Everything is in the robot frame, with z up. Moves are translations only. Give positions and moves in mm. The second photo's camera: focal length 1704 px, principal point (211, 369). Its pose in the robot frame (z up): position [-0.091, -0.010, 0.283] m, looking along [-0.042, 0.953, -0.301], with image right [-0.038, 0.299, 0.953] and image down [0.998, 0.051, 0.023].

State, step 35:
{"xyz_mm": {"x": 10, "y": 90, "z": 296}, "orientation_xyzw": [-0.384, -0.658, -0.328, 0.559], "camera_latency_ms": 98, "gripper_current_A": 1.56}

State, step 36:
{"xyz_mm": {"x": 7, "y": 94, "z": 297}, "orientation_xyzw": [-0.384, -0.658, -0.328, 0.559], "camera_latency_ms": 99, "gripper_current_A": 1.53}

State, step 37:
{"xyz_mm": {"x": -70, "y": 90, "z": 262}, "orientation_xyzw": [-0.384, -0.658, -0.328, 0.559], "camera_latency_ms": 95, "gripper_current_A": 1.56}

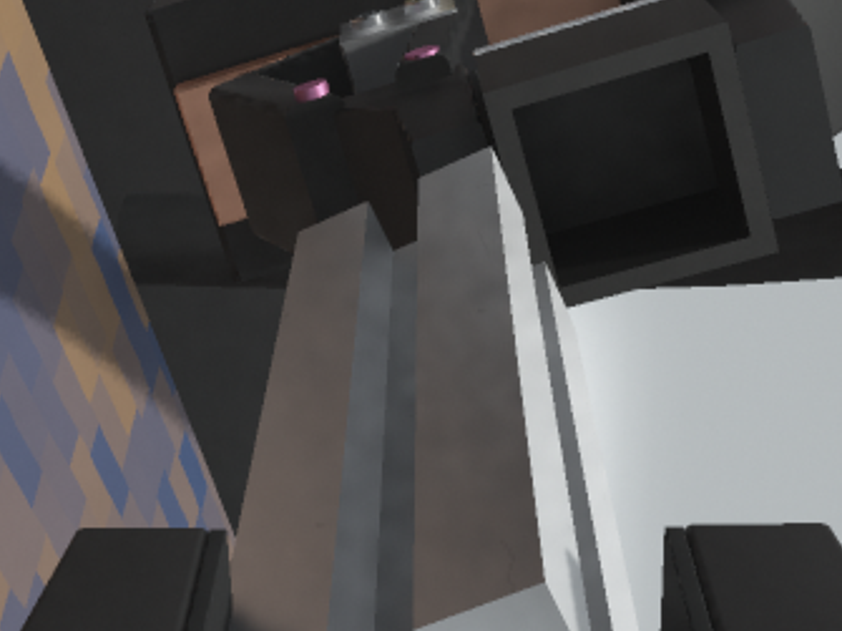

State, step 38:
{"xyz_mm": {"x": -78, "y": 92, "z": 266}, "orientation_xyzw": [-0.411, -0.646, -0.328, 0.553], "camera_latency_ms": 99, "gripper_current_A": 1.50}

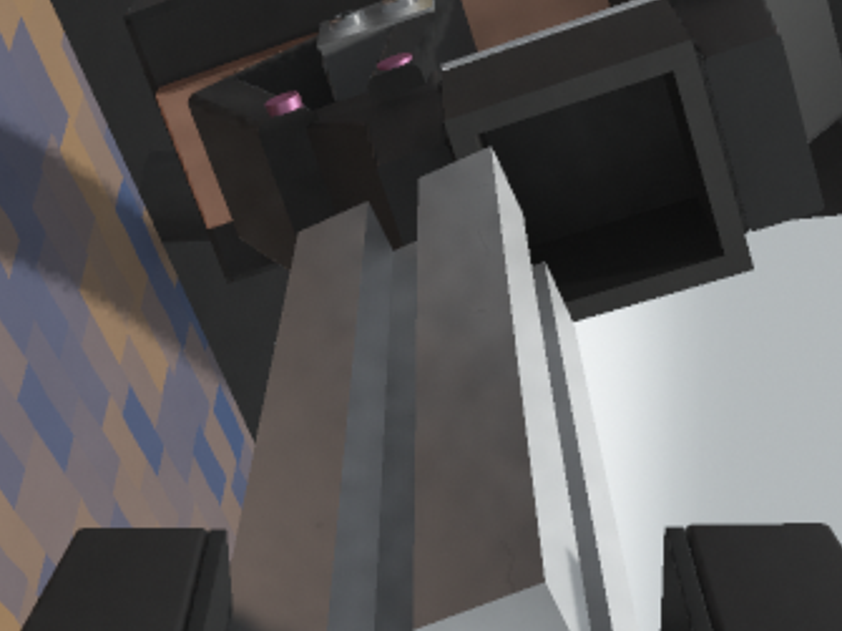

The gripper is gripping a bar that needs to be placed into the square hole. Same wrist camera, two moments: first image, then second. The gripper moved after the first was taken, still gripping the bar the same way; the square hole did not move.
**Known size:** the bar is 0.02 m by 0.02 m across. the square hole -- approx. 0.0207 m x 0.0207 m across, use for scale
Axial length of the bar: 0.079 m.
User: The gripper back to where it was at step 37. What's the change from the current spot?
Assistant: {"x": 8, "y": -2, "z": -4}
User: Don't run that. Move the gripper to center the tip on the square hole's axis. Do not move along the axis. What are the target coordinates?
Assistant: {"x": -81, "y": 94, "z": 283}
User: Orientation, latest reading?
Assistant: [-0.411, -0.646, -0.328, 0.553]
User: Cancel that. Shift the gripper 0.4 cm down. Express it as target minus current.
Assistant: {"x": 0, "y": 0, "z": -4}
